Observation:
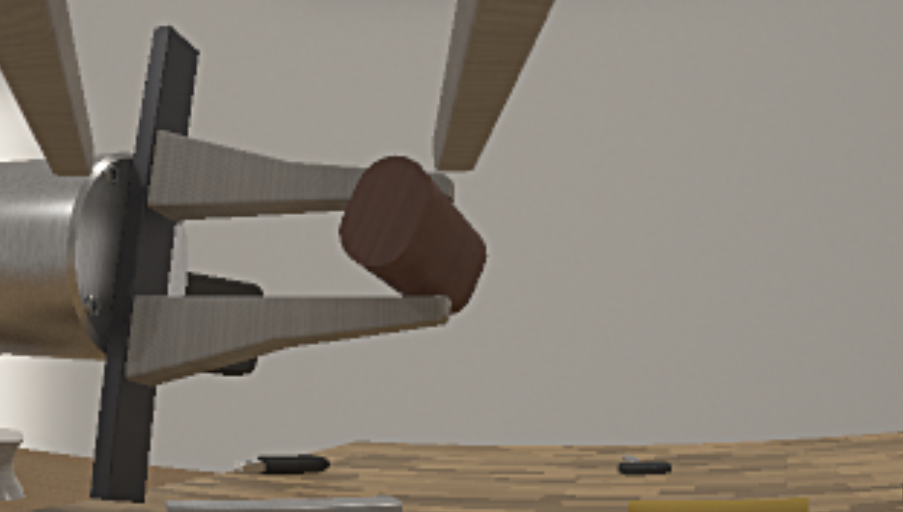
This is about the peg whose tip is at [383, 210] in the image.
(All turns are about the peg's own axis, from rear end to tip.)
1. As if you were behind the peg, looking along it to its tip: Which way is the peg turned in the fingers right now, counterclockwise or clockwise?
Counterclockwise
